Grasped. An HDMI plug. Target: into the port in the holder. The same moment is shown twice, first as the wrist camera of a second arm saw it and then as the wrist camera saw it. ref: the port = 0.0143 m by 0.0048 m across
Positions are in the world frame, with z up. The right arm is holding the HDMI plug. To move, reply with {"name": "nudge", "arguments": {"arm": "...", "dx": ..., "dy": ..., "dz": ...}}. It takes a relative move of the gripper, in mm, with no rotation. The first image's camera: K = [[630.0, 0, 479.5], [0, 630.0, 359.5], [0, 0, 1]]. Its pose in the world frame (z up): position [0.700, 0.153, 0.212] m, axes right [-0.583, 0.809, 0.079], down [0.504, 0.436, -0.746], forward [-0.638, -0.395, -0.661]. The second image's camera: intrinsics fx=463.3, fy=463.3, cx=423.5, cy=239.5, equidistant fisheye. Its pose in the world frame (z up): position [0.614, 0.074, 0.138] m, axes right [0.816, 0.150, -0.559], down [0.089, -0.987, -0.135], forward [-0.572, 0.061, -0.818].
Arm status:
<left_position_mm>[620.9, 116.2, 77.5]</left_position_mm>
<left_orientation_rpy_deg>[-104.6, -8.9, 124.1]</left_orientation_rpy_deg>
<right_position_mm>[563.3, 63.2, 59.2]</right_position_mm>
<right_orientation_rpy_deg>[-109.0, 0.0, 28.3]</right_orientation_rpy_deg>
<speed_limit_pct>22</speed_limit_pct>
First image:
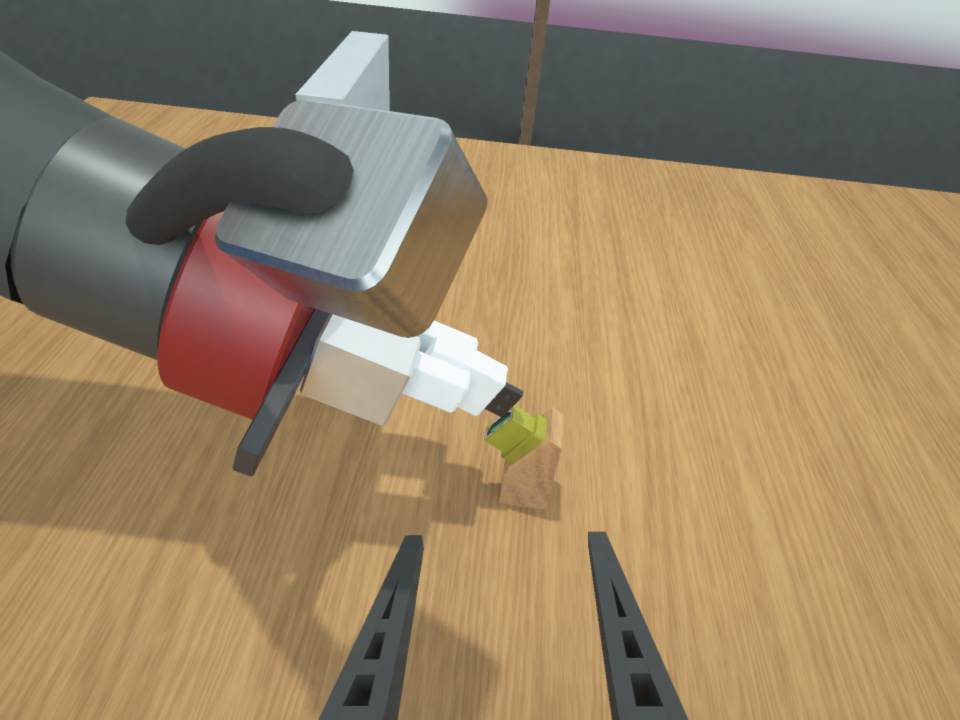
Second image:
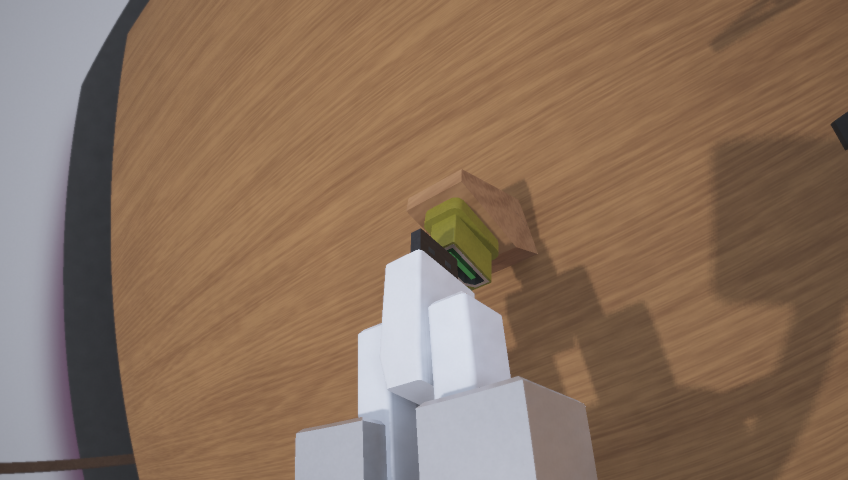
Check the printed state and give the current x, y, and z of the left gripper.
[620.9, 116.2, 77.5]
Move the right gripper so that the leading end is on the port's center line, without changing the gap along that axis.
{"name": "nudge", "arguments": {"arm": "right", "dx": 3.0, "dy": -5.7, "dz": -10.0}}
